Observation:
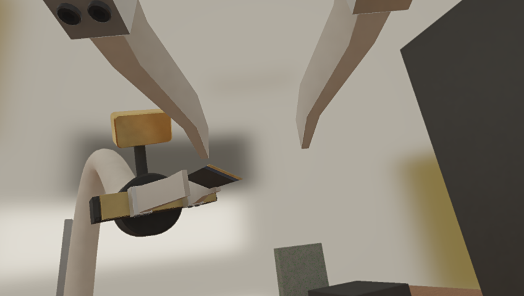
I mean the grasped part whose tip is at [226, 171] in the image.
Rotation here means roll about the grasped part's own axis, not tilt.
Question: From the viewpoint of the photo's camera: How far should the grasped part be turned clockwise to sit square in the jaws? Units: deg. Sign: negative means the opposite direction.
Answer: -28

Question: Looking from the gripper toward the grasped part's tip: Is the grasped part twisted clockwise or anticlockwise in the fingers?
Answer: Anticlockwise

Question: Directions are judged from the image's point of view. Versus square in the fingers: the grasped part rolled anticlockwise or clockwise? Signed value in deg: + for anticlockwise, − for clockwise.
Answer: -28

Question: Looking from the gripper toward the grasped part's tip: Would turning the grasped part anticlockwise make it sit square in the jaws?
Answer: No
